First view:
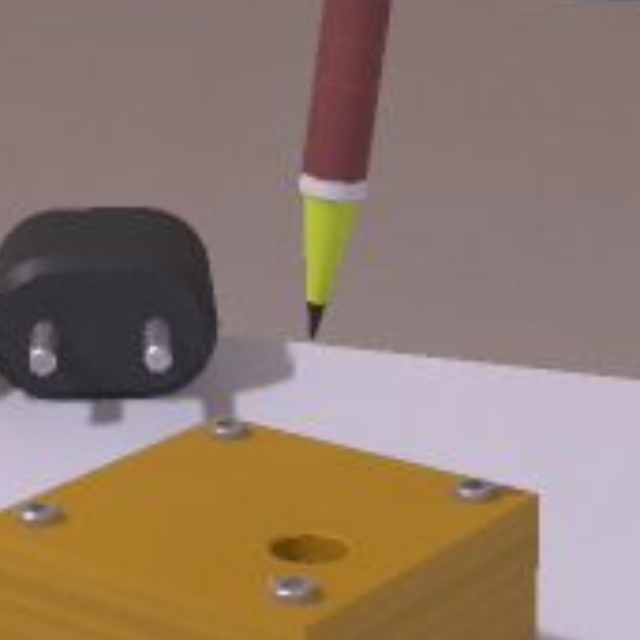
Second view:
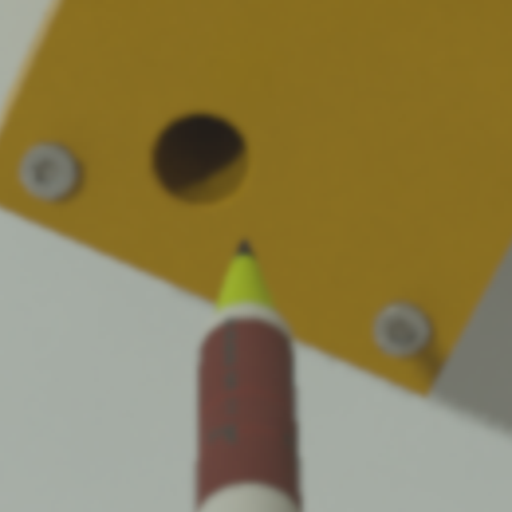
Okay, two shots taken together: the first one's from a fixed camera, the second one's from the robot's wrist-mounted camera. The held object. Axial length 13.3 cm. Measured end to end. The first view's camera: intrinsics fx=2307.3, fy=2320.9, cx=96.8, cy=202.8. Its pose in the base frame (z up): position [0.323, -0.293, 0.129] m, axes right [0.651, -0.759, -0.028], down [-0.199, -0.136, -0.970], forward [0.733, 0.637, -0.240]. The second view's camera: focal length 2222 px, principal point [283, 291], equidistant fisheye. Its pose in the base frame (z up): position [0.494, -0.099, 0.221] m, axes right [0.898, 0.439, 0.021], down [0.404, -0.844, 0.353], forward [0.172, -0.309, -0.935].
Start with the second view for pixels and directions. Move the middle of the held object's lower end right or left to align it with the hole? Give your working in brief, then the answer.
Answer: Leading end at [244, 243], hole at [201, 161]
Gap along the axis ≈ 22.8 mm
Pushed straight in, it lands at [243, 158]
Its miss has a component of 41.8 px right
Scale that way ≈ 11.16 px/mm
Offset = 41.8 / 11.16 = 3.7 mm
Answer: left

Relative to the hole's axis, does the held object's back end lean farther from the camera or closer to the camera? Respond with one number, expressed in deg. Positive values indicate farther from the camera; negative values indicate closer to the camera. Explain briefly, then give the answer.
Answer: If it were straight, the held object would be seen about 19° from end-on
It's seen about 27° from end-on
Its back end leans 27 - 19 = 8° farther from the camera, so its leading end points closer to the camera
Answer: 8
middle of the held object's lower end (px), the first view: [312, 337]
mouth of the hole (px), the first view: [309, 546]
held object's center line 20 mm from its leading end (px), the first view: [336, 159]
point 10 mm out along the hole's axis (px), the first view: [309, 460]
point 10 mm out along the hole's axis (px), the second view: [199, 196]
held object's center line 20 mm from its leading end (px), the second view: [246, 369]
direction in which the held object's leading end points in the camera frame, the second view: [-0.02, -0.48, 0.88]
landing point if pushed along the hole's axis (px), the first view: [313, 533]

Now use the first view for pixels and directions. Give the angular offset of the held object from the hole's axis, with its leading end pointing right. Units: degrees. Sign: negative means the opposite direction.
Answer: -8

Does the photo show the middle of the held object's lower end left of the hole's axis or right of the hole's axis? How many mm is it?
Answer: 0.4 mm right
